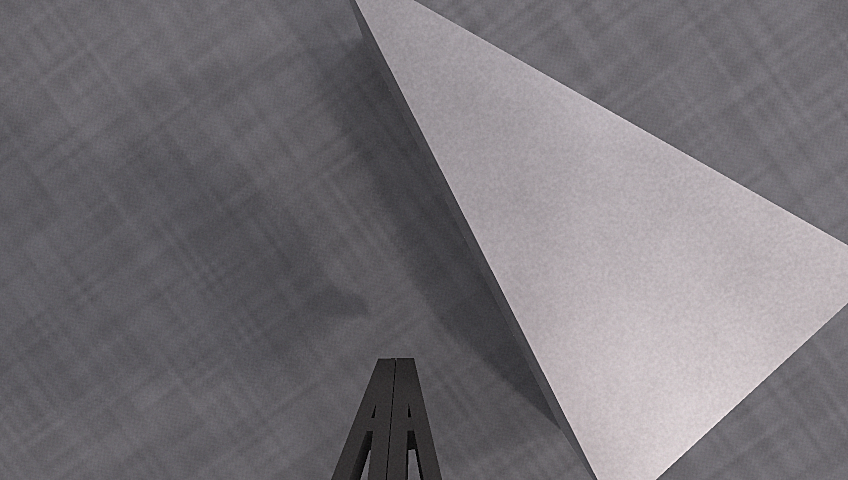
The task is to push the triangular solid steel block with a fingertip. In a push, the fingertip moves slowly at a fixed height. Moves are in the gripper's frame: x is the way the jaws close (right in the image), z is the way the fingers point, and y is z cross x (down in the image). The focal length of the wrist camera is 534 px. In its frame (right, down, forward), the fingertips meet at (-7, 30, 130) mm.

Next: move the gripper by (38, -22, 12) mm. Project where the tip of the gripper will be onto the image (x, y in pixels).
(549, 258)

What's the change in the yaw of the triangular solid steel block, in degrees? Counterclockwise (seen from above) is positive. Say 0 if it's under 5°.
0

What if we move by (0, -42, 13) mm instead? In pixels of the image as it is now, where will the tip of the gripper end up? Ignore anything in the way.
(388, 183)

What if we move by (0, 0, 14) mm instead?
(399, 328)

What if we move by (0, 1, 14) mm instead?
(399, 331)

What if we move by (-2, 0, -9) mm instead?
(387, 395)

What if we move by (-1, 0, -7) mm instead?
(391, 386)
